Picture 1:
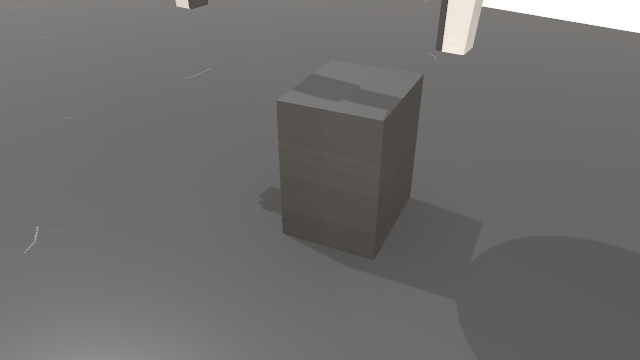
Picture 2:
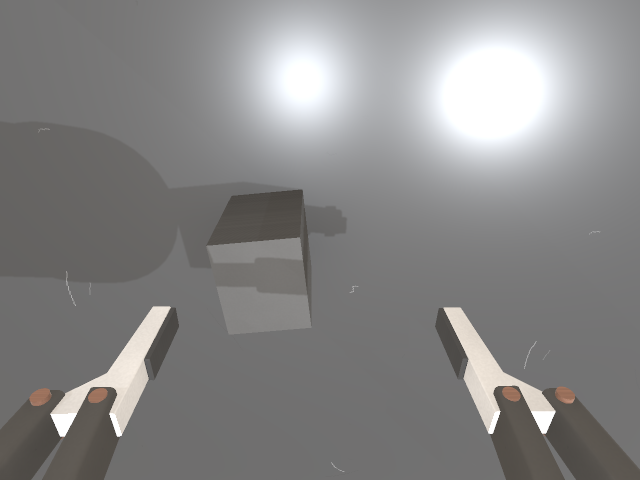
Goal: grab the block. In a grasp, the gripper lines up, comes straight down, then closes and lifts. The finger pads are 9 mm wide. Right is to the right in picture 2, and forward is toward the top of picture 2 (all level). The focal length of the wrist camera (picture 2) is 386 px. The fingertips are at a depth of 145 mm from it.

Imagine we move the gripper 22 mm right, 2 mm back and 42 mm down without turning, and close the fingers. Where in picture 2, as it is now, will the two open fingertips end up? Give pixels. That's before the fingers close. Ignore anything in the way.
[253, 263] and [456, 264]

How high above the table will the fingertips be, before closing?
32 mm

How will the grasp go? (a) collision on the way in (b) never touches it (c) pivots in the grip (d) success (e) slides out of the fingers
a
